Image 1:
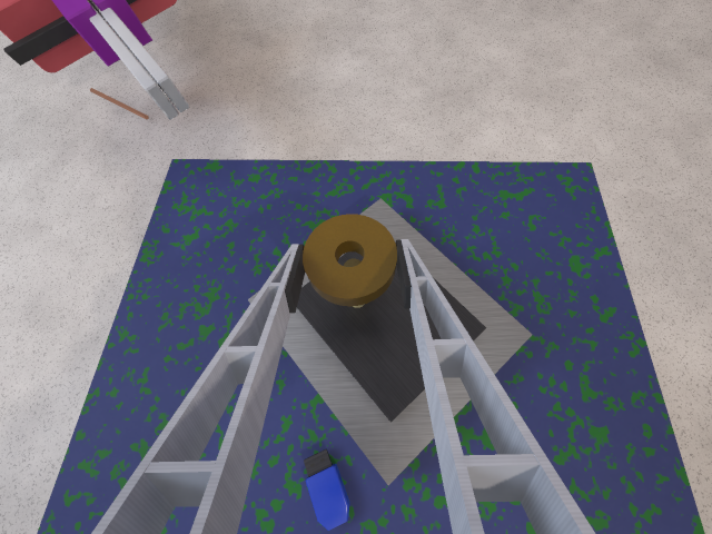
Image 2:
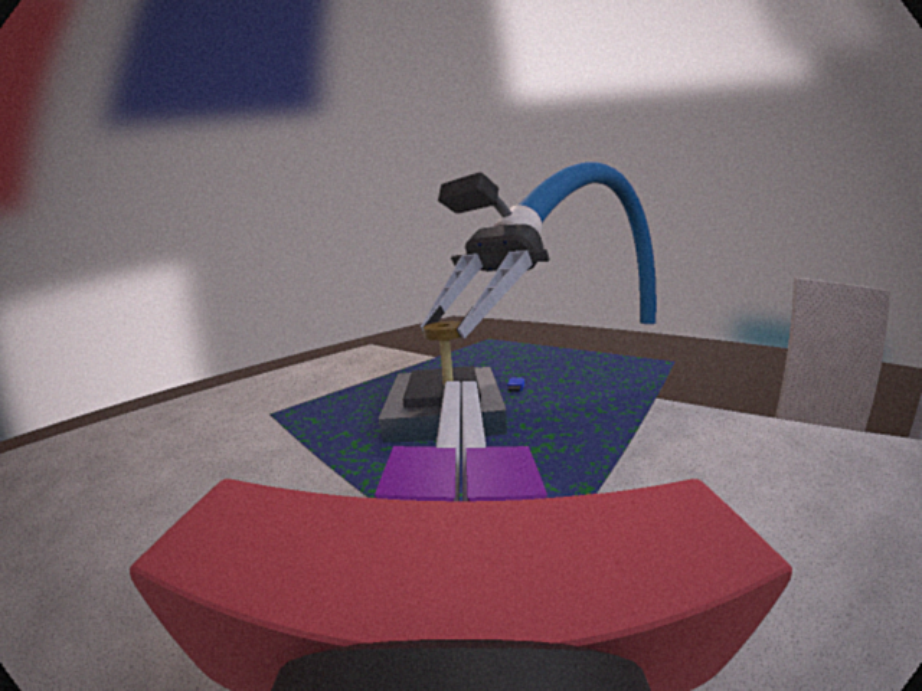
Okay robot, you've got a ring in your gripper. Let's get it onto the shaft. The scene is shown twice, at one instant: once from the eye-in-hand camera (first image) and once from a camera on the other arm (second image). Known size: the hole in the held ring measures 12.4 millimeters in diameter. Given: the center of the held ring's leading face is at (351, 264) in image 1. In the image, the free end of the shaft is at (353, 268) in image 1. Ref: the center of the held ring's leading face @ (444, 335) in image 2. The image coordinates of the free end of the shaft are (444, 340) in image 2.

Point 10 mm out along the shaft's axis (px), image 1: (352, 259)
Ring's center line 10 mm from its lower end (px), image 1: (349, 253)
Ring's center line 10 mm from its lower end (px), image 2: (443, 325)
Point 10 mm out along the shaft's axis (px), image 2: (443, 330)
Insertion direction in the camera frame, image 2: [0.07, 0.97, 0.23]
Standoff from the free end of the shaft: 4.8 mm
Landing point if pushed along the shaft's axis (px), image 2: (445, 340)
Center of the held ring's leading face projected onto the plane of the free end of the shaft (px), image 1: (351, 268)
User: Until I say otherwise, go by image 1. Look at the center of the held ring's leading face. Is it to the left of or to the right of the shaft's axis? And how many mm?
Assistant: Left, 0.7 mm
